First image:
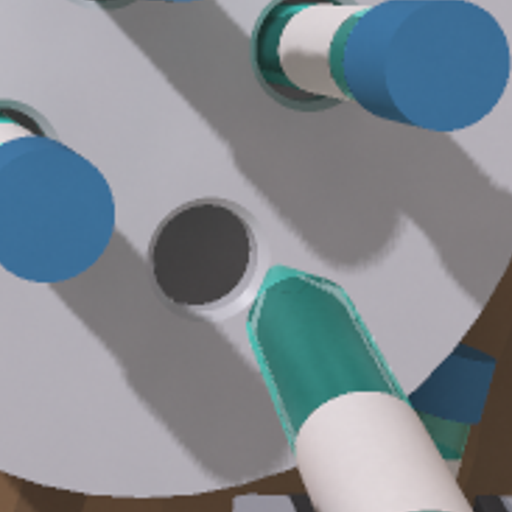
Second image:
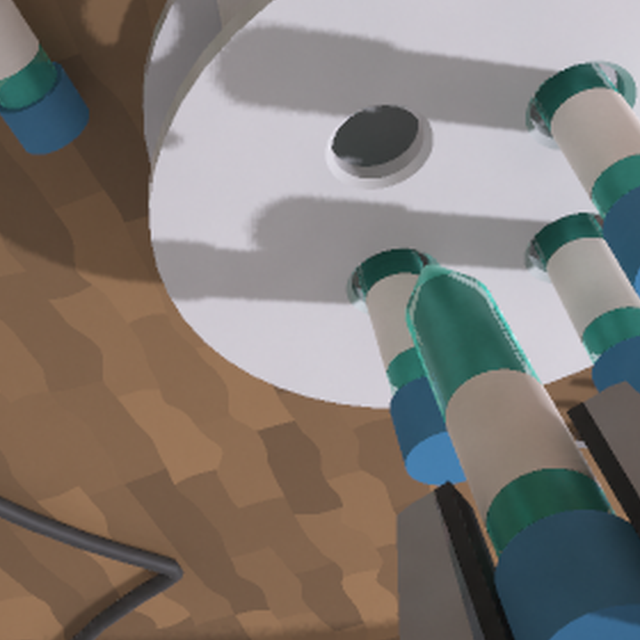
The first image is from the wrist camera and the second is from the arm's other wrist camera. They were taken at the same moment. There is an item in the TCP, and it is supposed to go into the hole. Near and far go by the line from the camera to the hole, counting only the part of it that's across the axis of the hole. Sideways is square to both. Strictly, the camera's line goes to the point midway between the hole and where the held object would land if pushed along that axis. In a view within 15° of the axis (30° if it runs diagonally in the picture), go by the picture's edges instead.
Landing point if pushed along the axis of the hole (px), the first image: (210, 232)
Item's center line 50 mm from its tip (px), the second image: (576, 579)
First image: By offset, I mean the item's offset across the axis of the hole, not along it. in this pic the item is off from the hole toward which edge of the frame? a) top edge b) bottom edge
a
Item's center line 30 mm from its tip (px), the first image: (364, 455)
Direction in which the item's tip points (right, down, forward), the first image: [0.00, -0.37, 0.93]
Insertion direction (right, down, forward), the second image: [-0.07, -0.61, 0.79]
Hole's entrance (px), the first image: (208, 260)
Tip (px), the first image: (278, 275)
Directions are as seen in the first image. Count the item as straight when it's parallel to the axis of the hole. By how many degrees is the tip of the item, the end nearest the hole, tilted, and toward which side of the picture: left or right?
6.7° to the right
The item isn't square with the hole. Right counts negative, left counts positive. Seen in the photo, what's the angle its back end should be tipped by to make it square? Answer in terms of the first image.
-6.7°
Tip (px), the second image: (430, 273)
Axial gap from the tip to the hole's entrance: 22 mm
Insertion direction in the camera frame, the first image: [-0.12, -0.11, 0.99]
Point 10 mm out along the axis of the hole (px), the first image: (235, 279)
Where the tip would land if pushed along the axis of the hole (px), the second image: (390, 163)
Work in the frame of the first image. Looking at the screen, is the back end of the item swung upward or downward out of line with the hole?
downward
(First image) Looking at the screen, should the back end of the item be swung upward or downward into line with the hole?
upward
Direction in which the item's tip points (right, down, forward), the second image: [0.00, -0.37, 0.93]
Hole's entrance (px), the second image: (379, 147)
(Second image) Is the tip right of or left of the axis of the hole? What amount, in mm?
Right, 1 mm
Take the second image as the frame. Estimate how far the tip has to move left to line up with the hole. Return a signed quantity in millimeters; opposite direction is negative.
+1
